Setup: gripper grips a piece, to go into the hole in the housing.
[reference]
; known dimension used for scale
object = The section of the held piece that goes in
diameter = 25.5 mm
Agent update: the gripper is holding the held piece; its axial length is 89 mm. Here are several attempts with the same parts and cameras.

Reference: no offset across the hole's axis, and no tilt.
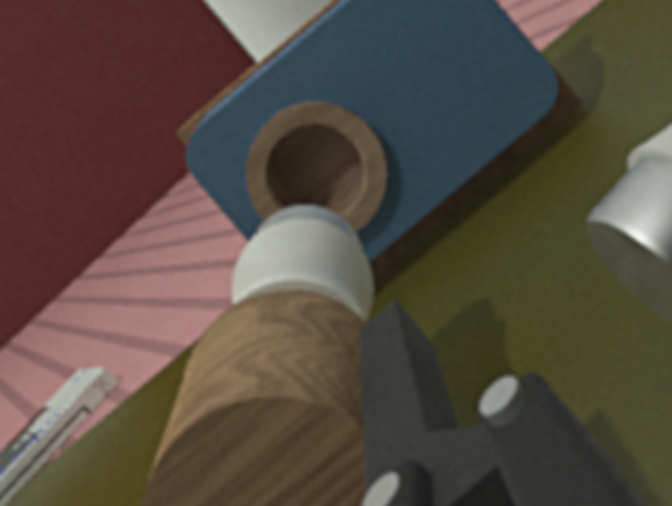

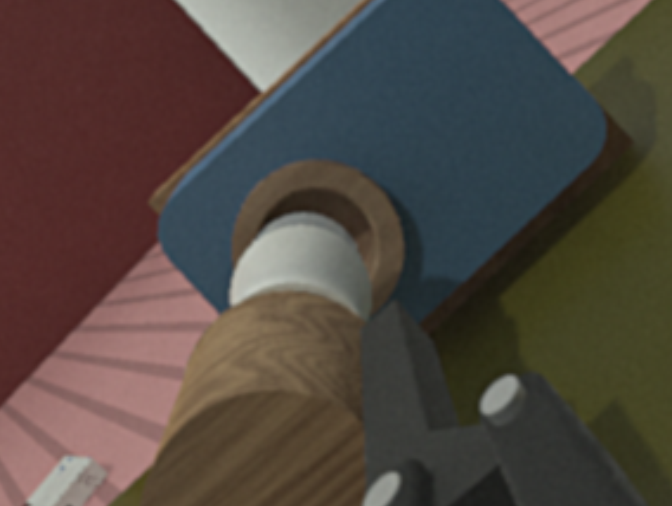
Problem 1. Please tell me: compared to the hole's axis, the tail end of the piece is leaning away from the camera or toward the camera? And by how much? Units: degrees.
1 degree toward
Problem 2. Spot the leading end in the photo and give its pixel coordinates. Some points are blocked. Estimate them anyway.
(304,269)
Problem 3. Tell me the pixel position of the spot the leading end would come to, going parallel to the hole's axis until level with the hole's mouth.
(307,240)
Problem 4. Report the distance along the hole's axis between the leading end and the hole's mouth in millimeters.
19.0 mm

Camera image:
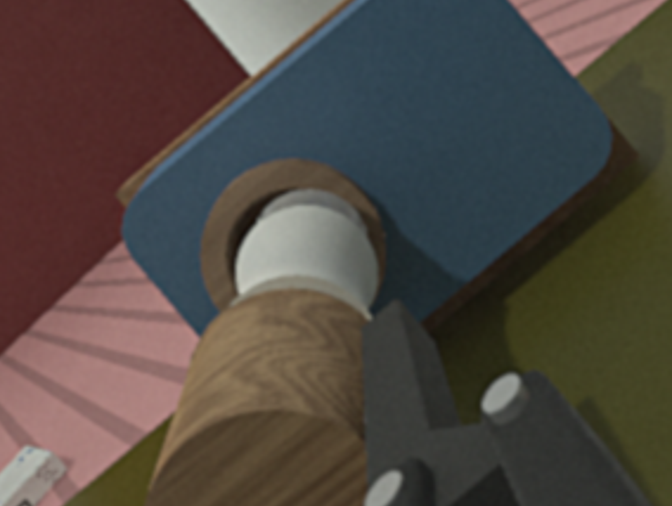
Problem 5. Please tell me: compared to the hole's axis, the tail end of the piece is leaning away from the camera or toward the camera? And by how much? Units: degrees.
3 degrees away
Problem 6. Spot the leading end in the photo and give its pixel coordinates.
(310,244)
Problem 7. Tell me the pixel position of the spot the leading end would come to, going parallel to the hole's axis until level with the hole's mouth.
(310,240)
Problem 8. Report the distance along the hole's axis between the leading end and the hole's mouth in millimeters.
2.6 mm
